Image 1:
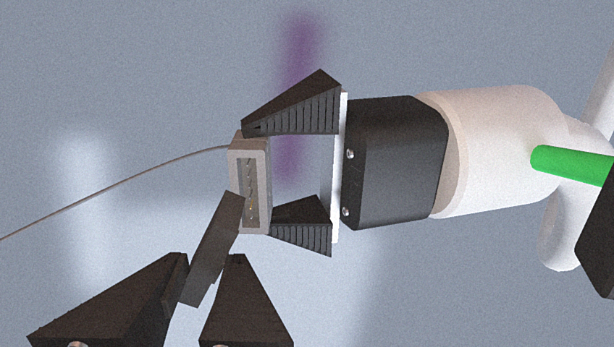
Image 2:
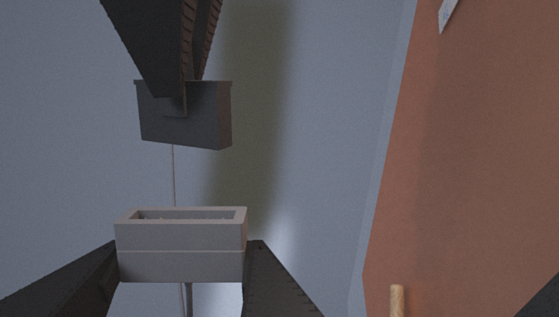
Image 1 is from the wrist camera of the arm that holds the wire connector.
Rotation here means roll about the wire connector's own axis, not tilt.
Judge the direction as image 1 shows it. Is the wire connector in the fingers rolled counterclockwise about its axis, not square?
No

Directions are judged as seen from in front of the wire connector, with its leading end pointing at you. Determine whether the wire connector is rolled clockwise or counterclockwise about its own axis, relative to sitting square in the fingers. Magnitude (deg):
27° counterclockwise

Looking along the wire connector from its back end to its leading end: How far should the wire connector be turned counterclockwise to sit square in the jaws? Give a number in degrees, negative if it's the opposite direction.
27
